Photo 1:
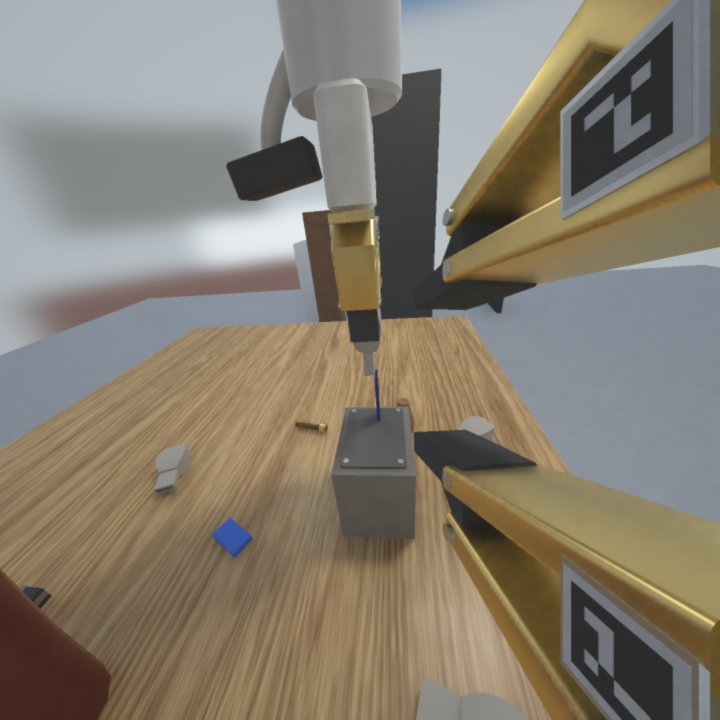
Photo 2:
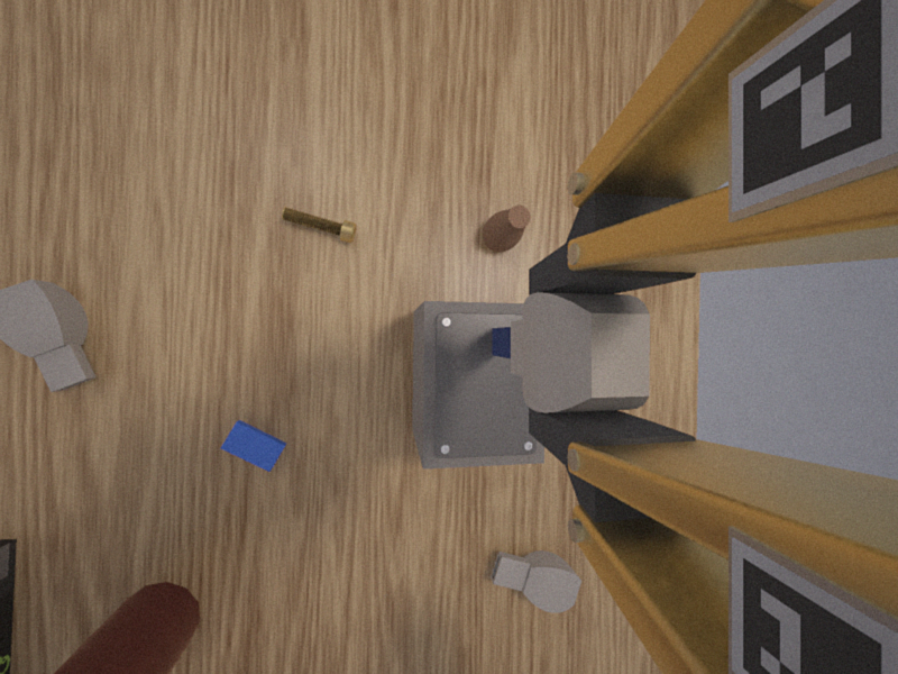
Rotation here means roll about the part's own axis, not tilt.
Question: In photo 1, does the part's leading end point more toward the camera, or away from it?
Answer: away
